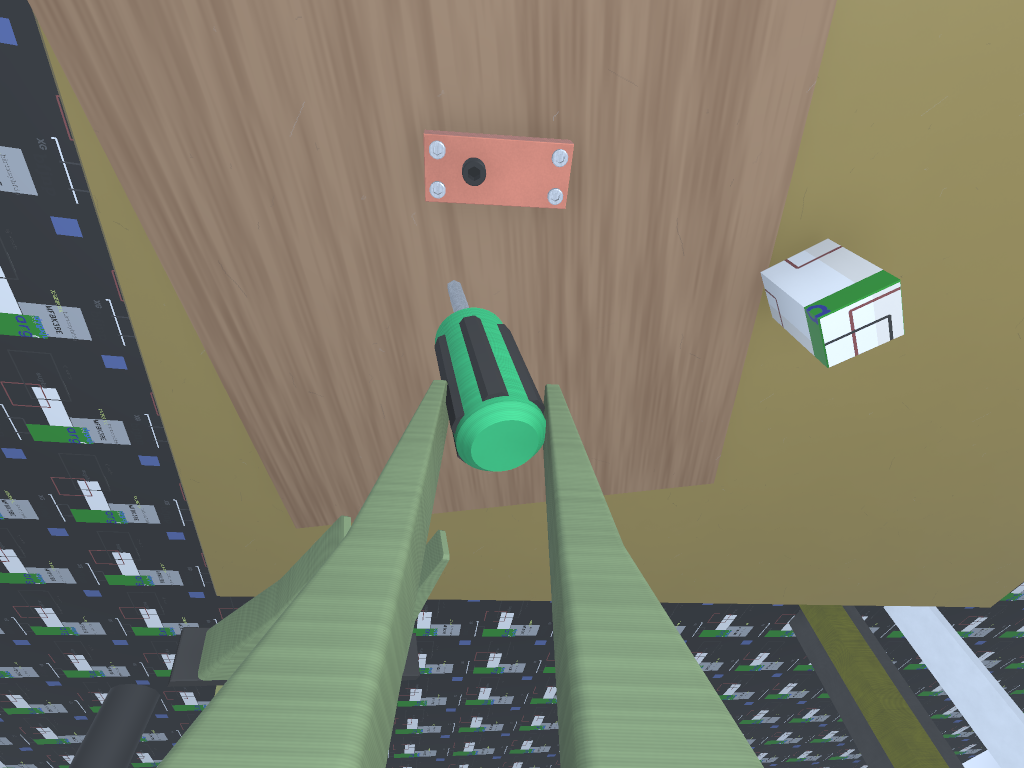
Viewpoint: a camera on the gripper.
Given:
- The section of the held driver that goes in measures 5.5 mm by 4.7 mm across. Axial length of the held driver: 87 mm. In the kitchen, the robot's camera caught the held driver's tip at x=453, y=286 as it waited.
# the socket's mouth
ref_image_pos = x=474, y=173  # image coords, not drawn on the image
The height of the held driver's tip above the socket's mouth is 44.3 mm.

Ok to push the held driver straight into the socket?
No. Tilt the held driver's tail end 9 deg left, pivoting on its tip. Turn it 2 deg clockwise, as seen from its tail end. Move the held driver 8 mm right and 30 mm toward the camera. Then guide it straight in.
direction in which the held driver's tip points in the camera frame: [-0.23, -0.58, 0.78]
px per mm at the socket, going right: 2.4
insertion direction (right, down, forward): [-0.08, -0.58, 0.81]
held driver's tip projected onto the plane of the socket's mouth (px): x=455, y=244
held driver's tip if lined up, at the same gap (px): x=476, y=204
